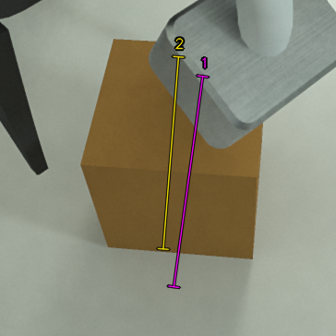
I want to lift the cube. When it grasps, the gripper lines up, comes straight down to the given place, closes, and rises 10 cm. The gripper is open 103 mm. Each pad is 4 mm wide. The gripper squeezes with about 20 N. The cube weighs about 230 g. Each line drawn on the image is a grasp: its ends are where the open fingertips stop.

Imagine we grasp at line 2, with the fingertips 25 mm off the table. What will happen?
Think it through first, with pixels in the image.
Open fingertips: [163, 249] and [178, 56]
Way in: clear.
The fingers overlap it by 38 mm from their tips.
Width at the pads: 63 mm
Once gripped, the pads press on it head-on.
Weight: about 230 g
Center of mass: [184, 151], 7 mm horizontally from the middle of where it's gripped
The pads can hold that.
Answer: It's held firmly, and lifts cleanly.
